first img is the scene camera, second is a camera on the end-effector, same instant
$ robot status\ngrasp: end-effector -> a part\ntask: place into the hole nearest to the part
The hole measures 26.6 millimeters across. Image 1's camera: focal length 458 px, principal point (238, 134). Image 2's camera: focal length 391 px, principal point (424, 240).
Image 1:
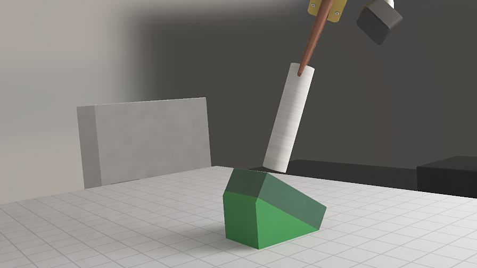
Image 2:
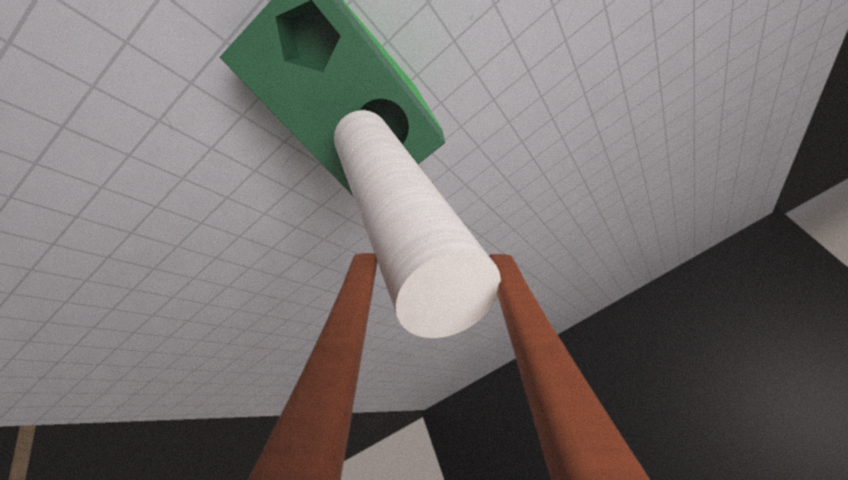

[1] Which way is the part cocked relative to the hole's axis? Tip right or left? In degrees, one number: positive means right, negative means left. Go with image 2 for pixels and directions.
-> -17
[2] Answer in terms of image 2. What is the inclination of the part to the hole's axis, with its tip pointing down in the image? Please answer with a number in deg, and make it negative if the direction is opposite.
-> -5
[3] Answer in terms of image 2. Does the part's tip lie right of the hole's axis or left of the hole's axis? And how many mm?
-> 8.2 mm left
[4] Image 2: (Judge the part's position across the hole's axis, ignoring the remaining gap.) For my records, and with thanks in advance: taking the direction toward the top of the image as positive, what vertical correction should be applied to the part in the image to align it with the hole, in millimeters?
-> +2.6 mm
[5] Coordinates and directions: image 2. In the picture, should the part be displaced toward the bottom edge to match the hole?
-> No
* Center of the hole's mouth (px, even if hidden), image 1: (272, 180)
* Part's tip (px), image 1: (274, 169)
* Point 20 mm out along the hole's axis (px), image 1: (279, 163)
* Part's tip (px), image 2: (362, 138)
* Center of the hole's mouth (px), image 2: (382, 126)
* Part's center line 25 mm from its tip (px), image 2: (373, 158)
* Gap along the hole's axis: 14.0 mm
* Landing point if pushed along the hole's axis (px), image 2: (365, 132)
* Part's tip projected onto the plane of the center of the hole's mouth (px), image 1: (269, 180)
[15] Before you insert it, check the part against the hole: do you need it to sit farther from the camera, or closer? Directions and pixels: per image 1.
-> Closer
